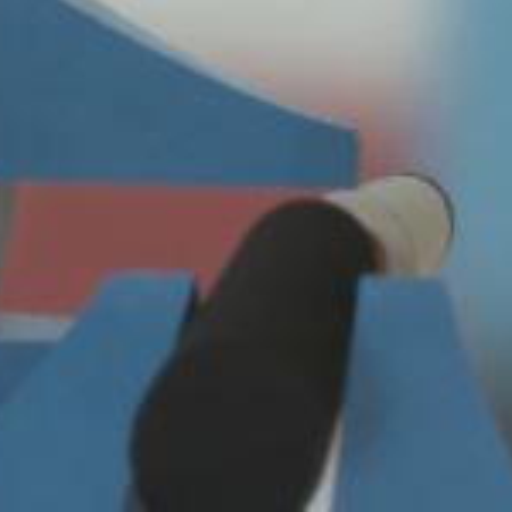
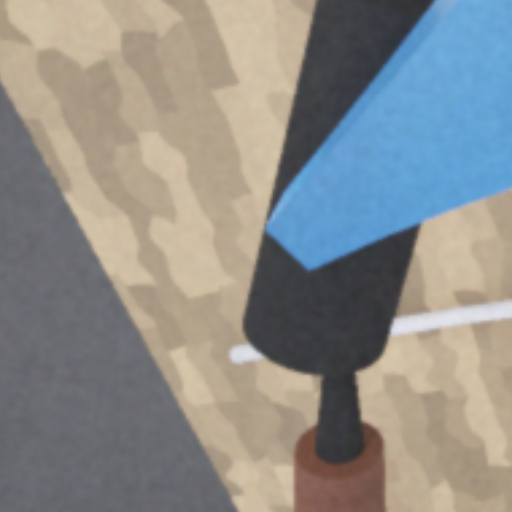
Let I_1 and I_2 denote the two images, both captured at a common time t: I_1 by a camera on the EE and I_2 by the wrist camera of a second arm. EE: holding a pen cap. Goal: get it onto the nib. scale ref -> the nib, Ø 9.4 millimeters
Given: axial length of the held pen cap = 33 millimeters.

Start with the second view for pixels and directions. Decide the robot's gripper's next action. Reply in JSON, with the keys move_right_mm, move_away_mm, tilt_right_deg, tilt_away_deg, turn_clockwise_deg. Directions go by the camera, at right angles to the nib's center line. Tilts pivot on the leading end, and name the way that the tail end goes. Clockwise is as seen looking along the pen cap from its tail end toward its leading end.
{"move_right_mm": 2.1, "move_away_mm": -0.4, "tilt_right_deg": -13, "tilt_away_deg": 0, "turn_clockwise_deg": 0}
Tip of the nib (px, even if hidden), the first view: (308, 293)
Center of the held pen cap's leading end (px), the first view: (306, 271)
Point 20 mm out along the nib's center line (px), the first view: (266, 322)
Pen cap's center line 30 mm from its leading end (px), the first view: (239, 423)
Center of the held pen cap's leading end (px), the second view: (315, 333)
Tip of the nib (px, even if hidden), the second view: (338, 358)
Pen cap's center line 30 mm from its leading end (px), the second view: (394, 26)
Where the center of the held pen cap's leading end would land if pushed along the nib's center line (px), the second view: (315, 357)
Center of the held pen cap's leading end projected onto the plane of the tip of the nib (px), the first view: (311, 268)
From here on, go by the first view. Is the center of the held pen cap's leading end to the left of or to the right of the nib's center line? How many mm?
0 mm
